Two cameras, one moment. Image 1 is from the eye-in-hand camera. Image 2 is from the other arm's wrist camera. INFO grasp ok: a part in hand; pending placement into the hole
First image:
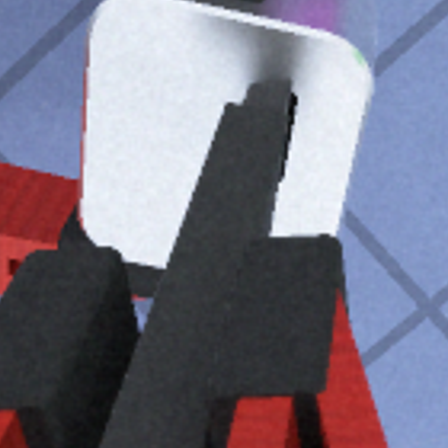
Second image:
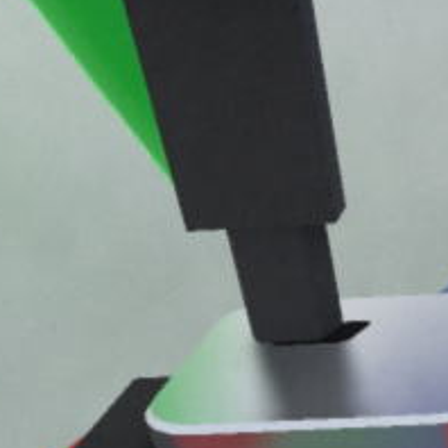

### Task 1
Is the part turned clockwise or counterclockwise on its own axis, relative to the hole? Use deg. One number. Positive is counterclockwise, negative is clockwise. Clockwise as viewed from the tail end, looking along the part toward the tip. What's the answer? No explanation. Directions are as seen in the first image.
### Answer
1

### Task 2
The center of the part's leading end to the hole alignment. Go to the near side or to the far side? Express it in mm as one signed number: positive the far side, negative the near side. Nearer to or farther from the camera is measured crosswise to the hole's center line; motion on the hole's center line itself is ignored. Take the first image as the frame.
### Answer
2.4

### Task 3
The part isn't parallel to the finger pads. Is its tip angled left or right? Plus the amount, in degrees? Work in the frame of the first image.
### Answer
Right, 2 degrees
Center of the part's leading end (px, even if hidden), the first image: [265, 116]
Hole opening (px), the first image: [264, 134]
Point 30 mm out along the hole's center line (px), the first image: [224, 291]
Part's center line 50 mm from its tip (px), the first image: [174, 425]
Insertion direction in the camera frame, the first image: [0.01, -0.61, 0.79]
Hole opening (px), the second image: [315, 333]
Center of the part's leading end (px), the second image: [293, 333]
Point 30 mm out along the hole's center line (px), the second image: [255, 33]
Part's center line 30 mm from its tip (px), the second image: [228, 32]
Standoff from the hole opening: 0.2 mm
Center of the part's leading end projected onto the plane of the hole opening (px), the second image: [293, 334]
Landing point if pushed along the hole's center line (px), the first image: [266, 115]
